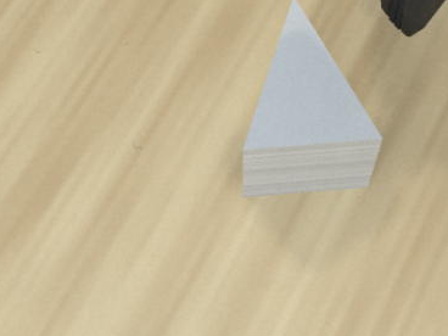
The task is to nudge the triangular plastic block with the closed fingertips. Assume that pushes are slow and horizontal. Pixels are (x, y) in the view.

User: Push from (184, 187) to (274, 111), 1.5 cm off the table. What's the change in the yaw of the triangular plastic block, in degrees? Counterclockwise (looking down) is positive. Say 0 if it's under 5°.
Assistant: 0
